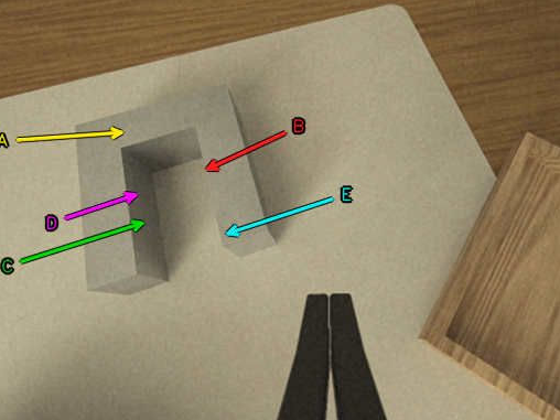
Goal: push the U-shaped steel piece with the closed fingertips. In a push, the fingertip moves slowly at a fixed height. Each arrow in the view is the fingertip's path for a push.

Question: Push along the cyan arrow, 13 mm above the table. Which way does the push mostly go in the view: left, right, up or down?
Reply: left

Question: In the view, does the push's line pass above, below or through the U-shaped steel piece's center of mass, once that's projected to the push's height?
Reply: Below it

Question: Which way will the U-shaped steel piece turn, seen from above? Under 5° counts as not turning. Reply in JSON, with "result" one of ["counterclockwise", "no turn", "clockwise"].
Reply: {"result": "clockwise"}
